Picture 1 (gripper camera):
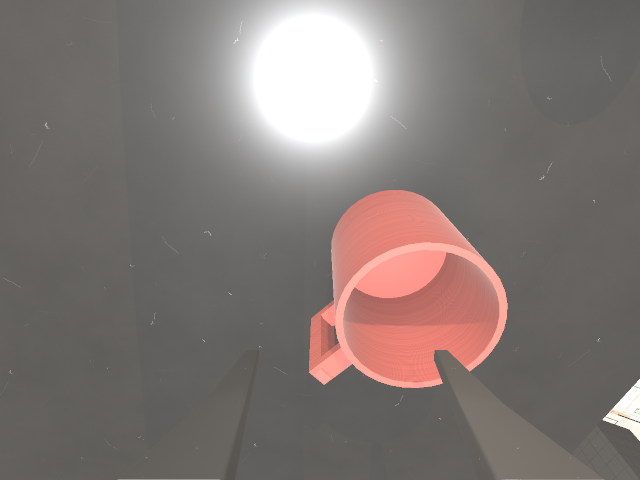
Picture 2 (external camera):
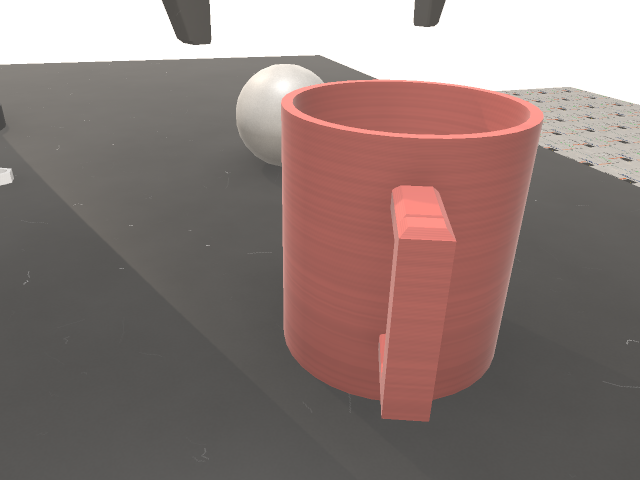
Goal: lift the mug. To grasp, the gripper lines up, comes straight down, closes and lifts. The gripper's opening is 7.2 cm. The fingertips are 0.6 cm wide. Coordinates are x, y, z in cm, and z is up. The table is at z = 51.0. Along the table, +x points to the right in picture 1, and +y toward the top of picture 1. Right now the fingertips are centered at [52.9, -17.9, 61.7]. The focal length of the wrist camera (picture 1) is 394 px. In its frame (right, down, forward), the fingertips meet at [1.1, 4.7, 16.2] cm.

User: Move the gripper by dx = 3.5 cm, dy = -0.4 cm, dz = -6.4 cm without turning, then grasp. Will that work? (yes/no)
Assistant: no

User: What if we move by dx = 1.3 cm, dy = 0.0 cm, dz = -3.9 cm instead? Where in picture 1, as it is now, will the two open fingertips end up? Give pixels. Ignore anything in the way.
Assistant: [295, 304] and [438, 304]

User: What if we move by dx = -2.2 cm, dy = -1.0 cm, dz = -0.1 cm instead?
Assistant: [209, 371] and [378, 371]
